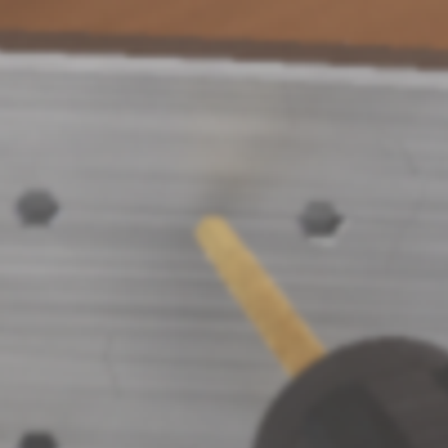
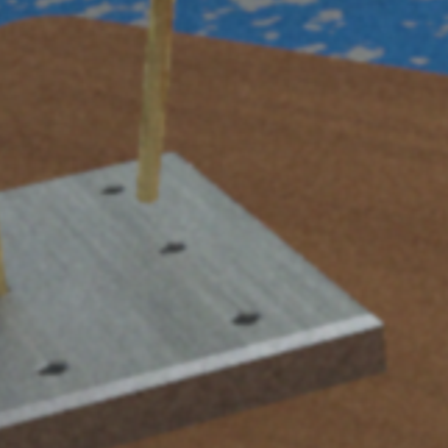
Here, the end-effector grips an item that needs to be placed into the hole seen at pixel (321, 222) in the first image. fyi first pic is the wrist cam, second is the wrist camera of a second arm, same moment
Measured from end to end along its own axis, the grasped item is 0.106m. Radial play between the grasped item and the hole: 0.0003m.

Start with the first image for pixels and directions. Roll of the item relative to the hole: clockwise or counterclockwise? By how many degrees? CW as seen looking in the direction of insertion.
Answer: Can't tell exactly from this view: somewhere between 5° clockwise and 25° counterclockwise. I'd look again from closer, or from another side.
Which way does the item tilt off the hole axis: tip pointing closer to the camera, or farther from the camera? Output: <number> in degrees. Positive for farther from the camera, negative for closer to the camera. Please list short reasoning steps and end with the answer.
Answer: Tip at (211, 231)
30 mm back along its center line: (292, 342)
If it were straight, that would be at (203, 374)
The difference has a component of 25.4 px closer to the camera
At about 10.32 px/mm, that's 25.4 / 10.32 = 2.5 mm
Its back end leans asin(2.5 / 30) = 5° that way, so its tip points farther from the camera
So: 5
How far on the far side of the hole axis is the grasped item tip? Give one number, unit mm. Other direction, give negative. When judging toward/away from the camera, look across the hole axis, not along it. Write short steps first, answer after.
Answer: The first image: tip at (211, 231), hole at (321, 222)
The second image: tip at (146, 198), hole at (172, 247)
Let g be the gap along the axis, d the offset away from the first image's camera, and s the offset to the right in the first image
s ≈ -11.1 mm
In the first image it looks 0.1 mm out along the axis: 0.4 g + 0.91 d + 0.06 s = 0.1
In the second image it looks 8.1 mm out along the axis: 0.92 g - 0.14 d - 0.37 s = 8.1
Solving: g = 4.2 mm, d = -1.0 mm
So: -1.0
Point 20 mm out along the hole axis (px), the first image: (327, 309)
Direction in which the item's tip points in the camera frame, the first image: [-0.26, -0.37, 0.89]
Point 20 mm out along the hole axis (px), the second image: (157, 125)
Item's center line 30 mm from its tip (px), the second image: (159, 32)
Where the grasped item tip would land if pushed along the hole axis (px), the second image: (149, 223)
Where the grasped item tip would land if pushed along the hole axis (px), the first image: (212, 214)
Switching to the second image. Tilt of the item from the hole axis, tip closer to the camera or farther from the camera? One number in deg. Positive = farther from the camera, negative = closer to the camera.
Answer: 12
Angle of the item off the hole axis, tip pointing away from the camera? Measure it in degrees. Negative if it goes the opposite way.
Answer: 12
